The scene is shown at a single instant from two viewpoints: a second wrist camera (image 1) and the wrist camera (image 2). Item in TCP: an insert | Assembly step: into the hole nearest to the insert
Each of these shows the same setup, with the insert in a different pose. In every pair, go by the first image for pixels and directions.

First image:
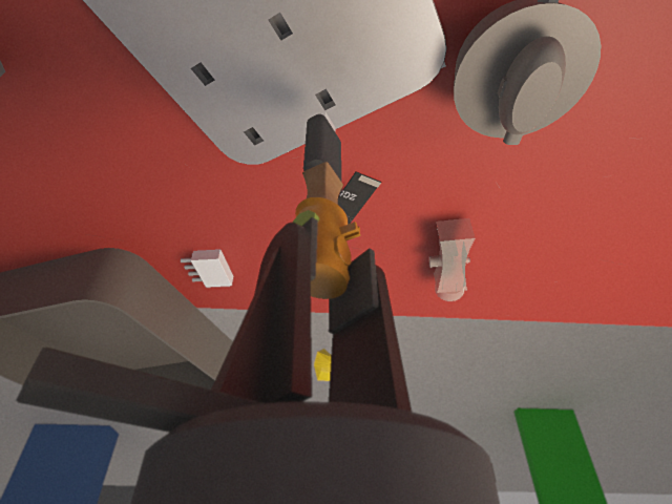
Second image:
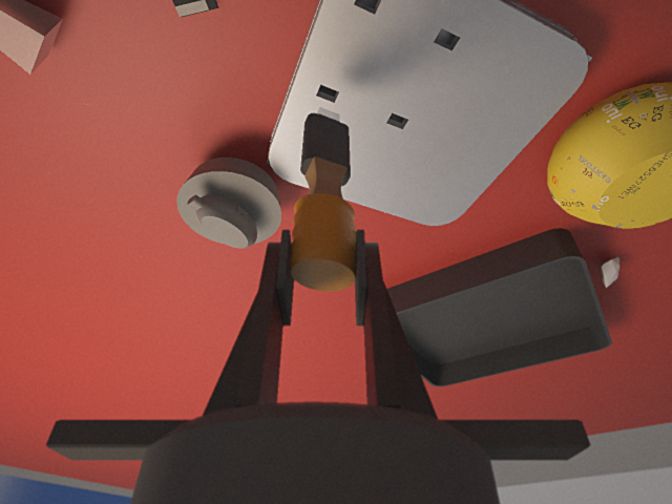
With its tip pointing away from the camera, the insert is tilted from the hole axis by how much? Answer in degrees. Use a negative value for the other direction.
0
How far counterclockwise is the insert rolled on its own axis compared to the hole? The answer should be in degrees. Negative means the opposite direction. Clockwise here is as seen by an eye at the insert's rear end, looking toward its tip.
0
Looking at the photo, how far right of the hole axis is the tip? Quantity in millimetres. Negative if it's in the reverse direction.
0.0
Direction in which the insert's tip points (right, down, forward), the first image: [0.00, -0.77, 0.64]

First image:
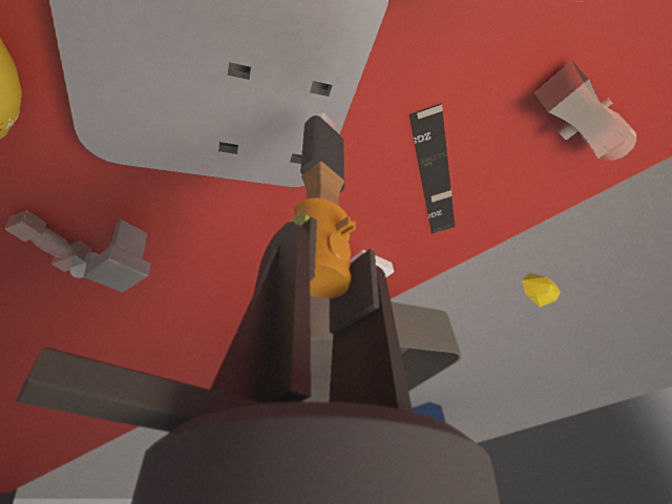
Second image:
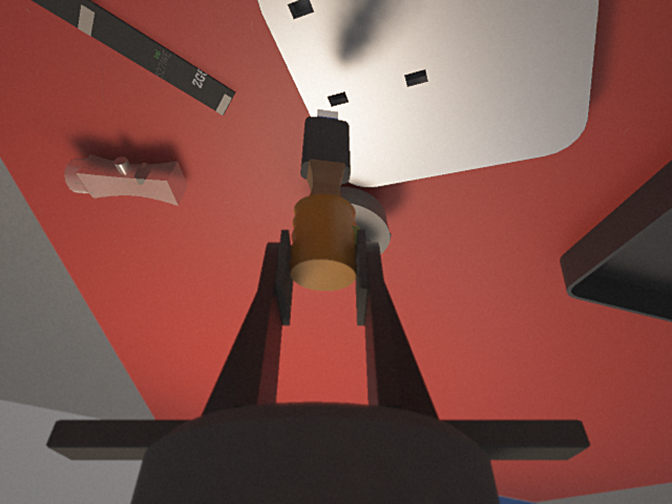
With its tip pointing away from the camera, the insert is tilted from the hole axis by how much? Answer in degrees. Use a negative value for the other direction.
4
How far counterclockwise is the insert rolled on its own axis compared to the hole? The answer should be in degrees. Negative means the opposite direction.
-30
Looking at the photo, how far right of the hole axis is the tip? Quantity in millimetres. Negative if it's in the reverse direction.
-1.4
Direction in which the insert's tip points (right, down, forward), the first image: [0.00, -0.77, 0.64]
